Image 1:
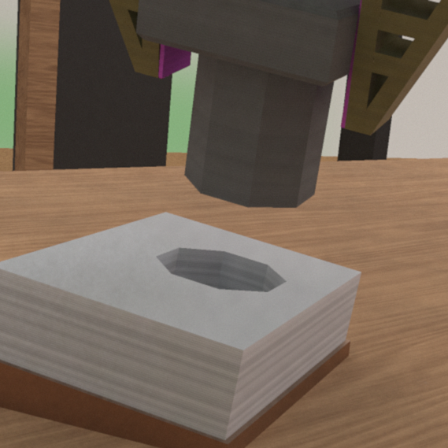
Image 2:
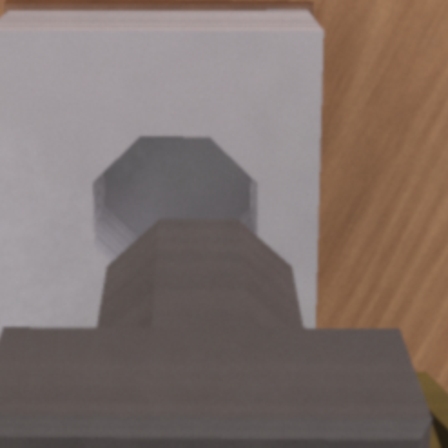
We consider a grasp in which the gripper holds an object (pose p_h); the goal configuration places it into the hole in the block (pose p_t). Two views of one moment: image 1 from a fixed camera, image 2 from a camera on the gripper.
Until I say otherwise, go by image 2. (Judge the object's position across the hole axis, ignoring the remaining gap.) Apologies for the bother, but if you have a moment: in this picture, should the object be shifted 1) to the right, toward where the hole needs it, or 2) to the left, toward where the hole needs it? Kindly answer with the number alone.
2
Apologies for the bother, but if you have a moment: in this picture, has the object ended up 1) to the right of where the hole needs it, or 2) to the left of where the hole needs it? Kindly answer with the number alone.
1
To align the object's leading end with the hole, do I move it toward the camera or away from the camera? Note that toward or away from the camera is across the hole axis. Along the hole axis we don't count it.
Toward
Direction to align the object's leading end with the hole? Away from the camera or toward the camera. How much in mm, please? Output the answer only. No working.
Toward, 2.7 mm
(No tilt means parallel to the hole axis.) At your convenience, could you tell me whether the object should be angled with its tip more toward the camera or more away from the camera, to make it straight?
Away
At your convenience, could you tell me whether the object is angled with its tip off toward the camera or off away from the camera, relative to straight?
Toward
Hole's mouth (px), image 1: (221, 269)
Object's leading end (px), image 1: (249, 184)
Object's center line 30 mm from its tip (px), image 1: (273, 22)
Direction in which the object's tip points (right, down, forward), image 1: [-0.18, 0.89, 0.41]
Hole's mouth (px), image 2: (175, 215)
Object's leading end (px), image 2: (199, 298)
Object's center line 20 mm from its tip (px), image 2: (200, 428)
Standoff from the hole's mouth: 18.2 mm
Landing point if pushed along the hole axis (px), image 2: (198, 232)
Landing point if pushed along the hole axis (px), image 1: (231, 276)
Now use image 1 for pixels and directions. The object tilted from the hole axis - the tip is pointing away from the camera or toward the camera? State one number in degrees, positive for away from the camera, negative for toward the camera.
+7
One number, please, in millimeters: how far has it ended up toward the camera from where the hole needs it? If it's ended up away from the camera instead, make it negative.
+3.8 mm
